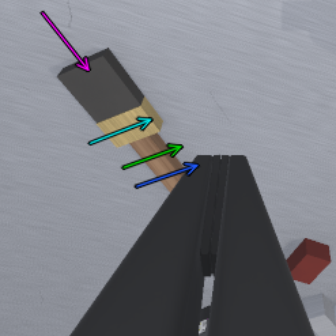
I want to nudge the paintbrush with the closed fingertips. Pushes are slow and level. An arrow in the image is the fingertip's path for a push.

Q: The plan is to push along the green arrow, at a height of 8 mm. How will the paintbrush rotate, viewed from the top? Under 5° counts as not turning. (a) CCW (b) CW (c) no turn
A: a
